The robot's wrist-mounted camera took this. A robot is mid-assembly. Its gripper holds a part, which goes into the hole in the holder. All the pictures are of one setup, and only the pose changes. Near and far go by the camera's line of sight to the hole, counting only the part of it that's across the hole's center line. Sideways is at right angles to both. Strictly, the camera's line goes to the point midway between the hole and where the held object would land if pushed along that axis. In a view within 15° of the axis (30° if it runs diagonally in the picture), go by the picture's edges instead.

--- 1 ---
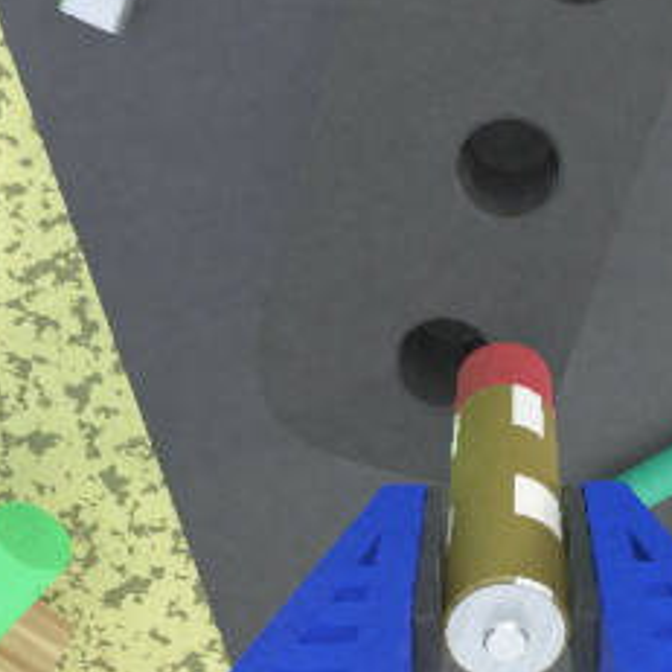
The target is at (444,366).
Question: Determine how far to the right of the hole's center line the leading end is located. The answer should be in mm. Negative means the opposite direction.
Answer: 6.9
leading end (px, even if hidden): (504,383)
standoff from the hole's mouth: 2.9 mm

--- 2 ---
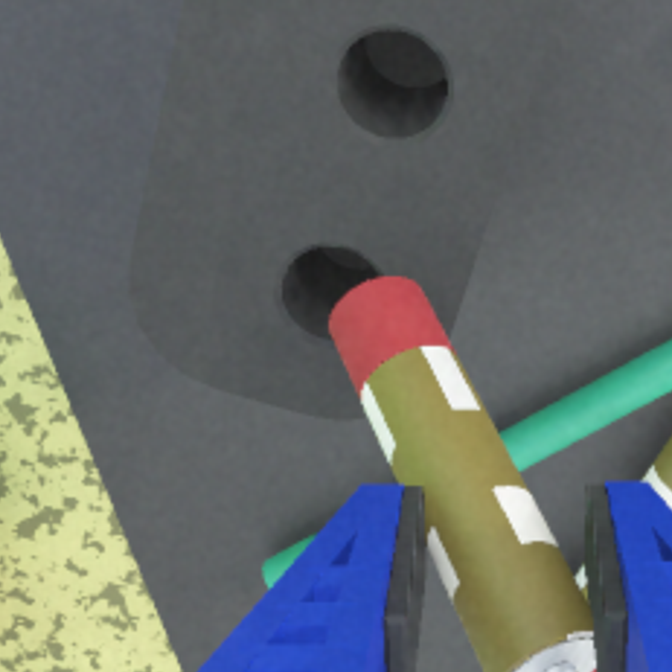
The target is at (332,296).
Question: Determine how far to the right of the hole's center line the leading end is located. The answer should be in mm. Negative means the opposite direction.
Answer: 4.8
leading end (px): (376,310)
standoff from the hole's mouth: 2.8 mm

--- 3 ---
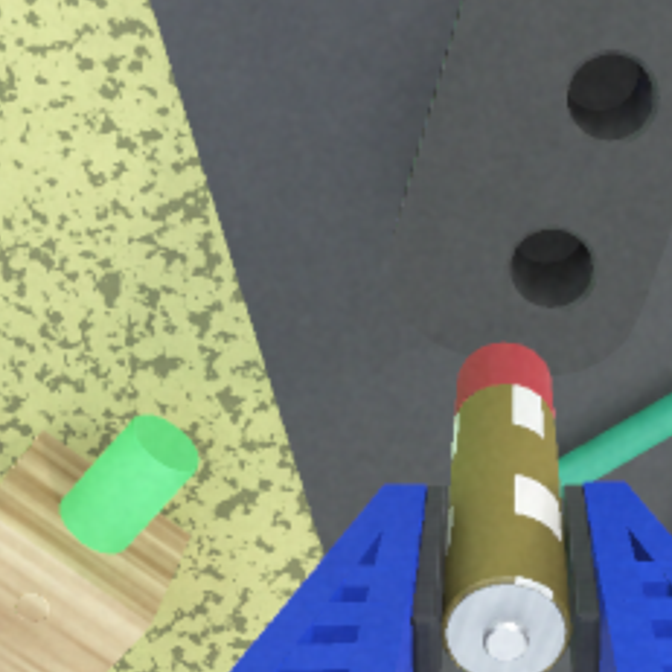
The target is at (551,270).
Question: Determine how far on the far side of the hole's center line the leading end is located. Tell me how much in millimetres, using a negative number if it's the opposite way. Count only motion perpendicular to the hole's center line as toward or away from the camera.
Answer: 3.0
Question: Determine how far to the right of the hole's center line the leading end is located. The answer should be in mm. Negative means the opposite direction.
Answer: -6.5
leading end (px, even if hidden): (504,383)
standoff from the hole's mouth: 29.4 mm

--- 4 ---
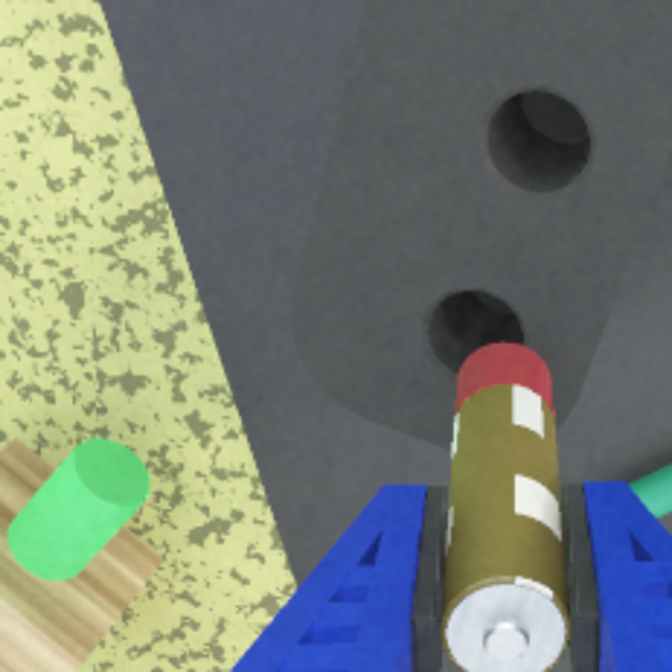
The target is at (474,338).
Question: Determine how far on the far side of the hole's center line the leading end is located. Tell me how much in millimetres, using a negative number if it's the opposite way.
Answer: 2.2
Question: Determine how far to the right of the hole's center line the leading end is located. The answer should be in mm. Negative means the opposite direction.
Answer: 5.2
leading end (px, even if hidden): (504,383)
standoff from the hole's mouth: 2.2 mm

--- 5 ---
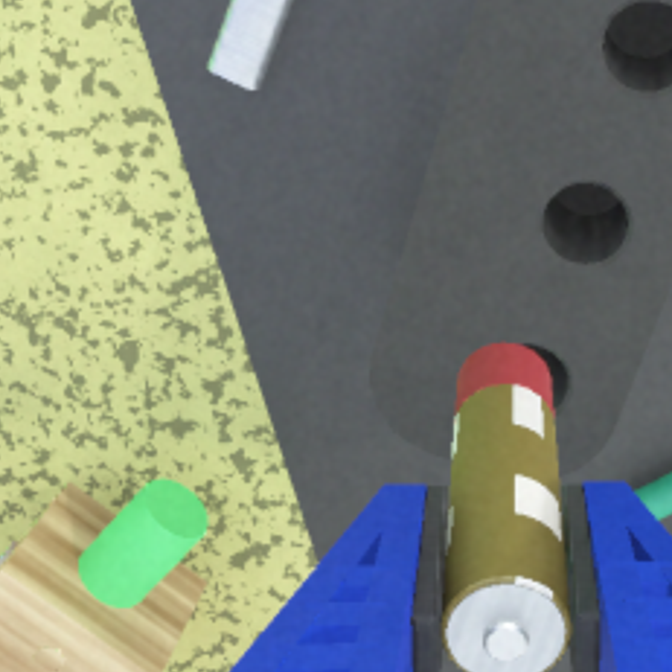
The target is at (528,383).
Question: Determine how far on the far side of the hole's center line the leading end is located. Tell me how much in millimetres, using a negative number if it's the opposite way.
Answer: -13.5
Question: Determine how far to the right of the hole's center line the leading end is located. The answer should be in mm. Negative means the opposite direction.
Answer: -2.9
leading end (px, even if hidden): (504,383)
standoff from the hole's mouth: 26.9 mm

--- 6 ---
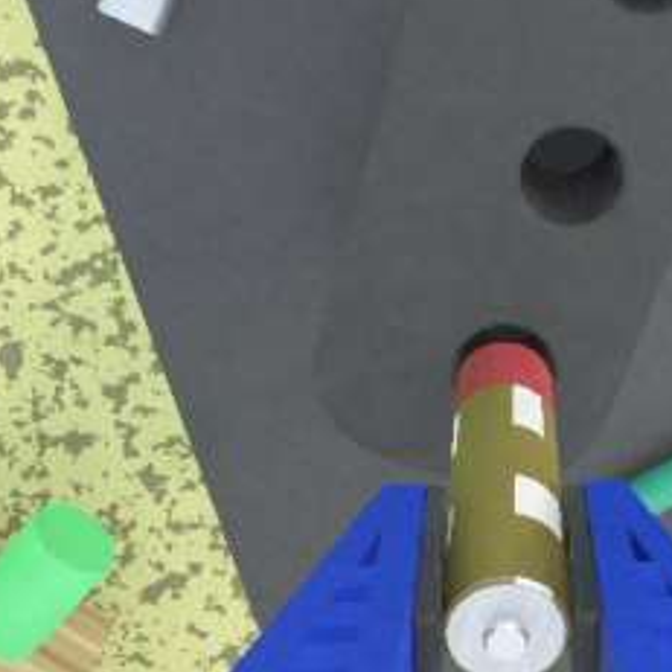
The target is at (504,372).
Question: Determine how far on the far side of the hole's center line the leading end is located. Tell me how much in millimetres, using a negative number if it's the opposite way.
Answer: 0.0
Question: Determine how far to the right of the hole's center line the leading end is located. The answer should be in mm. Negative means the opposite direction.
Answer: 0.0
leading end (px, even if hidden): (504,383)
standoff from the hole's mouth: 2.8 mm

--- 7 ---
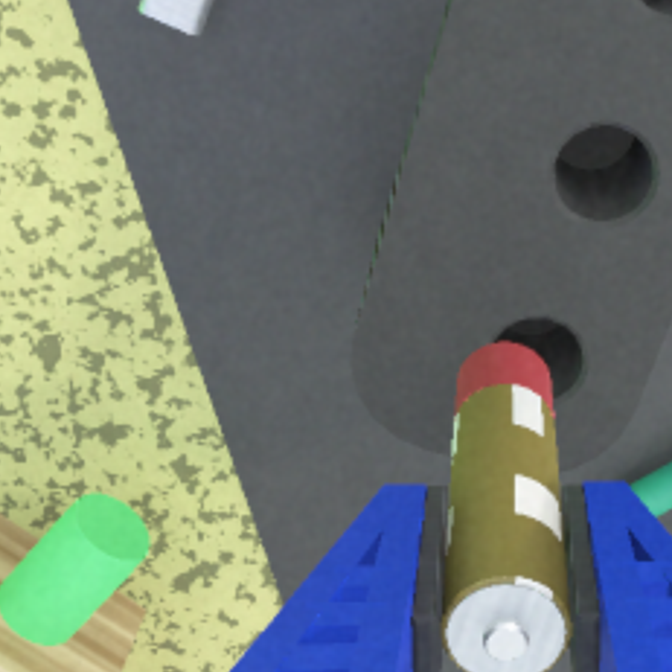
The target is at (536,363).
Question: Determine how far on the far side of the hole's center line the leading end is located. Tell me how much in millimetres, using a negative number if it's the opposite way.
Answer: -1.1
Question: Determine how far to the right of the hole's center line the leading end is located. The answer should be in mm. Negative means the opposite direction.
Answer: -3.8
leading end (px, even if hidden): (503,383)
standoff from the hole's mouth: 7.0 mm

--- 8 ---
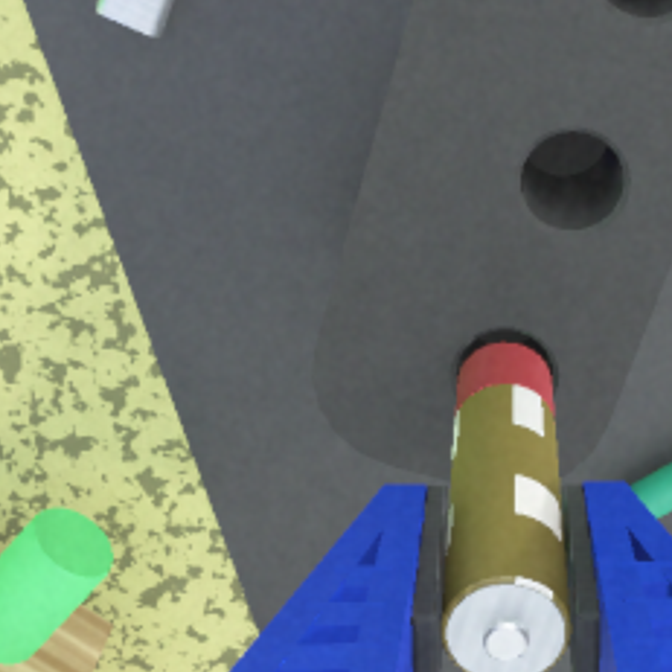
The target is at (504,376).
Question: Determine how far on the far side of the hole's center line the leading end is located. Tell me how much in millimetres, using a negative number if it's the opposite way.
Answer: -0.2
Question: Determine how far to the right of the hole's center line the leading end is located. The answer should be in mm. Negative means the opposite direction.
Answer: 0.0
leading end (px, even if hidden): (504,383)
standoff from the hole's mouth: 1.9 mm
